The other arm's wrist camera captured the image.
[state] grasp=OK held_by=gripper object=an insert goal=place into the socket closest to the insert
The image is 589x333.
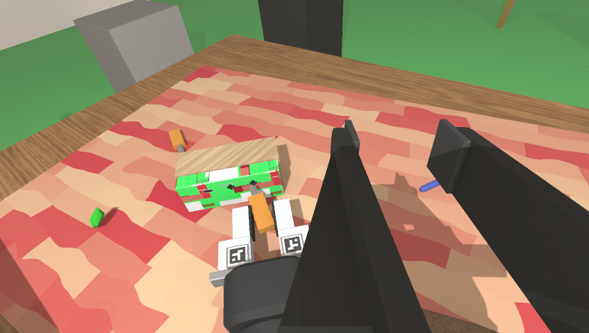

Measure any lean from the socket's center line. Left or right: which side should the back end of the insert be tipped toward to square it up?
Left
